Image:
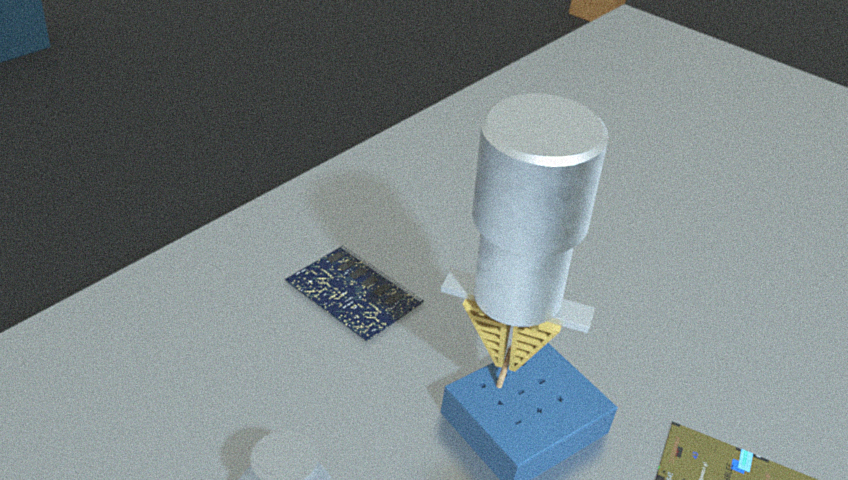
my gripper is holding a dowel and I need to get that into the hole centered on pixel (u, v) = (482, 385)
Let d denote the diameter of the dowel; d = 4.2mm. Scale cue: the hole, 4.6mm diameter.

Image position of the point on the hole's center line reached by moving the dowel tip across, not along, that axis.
(482, 384)
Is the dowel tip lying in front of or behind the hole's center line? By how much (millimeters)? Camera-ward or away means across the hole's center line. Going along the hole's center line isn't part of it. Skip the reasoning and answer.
behind, 3 mm
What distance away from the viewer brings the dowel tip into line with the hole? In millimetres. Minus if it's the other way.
-3
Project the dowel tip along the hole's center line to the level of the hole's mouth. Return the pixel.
(498, 386)
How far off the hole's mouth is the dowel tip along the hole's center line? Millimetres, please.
0 mm
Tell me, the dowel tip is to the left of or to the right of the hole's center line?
right
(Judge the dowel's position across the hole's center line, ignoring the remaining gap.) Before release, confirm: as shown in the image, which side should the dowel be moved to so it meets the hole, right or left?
Left
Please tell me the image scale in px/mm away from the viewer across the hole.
1.1
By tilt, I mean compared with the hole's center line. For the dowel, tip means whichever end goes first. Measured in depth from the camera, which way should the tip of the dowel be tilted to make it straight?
Away from the camera
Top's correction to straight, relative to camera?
4.2° toward the camera.
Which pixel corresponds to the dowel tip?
(498, 385)
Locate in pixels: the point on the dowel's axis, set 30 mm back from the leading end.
(509, 355)
